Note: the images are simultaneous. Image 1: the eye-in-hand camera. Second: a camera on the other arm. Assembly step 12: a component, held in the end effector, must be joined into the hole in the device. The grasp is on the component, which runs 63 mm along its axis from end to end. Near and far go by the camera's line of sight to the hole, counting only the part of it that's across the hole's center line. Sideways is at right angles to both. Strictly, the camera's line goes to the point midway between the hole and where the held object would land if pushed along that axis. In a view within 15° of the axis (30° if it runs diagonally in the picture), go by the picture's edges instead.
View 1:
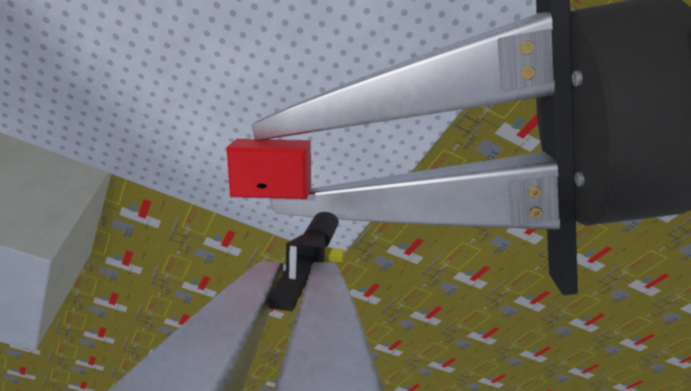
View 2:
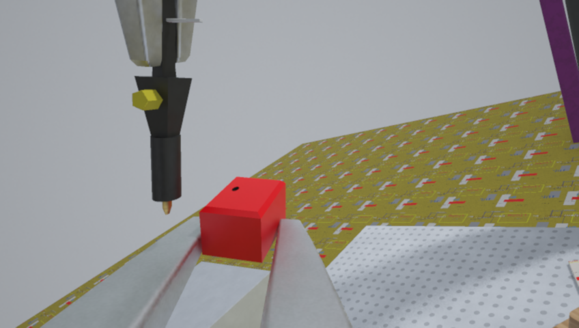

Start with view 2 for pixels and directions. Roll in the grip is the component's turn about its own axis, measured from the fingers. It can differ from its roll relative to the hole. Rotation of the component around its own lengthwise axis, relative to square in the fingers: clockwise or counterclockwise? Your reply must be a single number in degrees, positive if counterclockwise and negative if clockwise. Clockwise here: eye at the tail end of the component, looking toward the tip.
-4
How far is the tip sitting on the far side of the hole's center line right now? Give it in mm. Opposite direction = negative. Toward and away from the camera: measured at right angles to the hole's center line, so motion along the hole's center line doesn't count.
-17
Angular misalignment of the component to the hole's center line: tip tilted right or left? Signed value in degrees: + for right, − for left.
-4
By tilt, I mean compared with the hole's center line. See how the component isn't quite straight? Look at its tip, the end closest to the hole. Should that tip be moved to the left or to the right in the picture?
Right
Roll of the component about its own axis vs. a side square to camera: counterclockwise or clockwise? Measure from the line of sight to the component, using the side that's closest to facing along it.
clockwise
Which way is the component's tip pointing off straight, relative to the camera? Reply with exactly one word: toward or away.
toward
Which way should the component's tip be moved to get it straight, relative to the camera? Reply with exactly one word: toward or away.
away
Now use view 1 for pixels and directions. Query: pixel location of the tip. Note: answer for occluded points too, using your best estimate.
(328, 216)
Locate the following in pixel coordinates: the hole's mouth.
(261, 185)
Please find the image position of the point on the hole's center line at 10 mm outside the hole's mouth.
(255, 194)
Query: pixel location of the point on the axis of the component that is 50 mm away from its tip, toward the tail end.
(293, 280)
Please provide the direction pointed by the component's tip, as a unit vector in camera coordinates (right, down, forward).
[0.16, -0.31, 0.94]
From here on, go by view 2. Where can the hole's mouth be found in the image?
(235, 188)
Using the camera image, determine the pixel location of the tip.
(167, 213)
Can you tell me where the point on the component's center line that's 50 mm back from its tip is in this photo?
(163, 25)
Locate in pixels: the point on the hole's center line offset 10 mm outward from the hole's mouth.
(234, 160)
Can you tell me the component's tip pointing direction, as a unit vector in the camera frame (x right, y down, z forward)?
[-0.05, 0.98, 0.22]
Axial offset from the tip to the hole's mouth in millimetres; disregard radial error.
1 mm
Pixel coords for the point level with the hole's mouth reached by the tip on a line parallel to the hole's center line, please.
(167, 217)
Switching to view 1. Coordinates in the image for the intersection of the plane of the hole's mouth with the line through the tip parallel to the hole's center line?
(328, 214)
